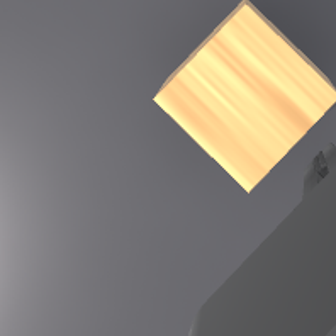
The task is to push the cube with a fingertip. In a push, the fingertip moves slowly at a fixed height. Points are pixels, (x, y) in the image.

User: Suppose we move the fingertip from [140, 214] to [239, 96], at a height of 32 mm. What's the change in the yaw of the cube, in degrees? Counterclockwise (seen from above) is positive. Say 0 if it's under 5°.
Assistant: 0
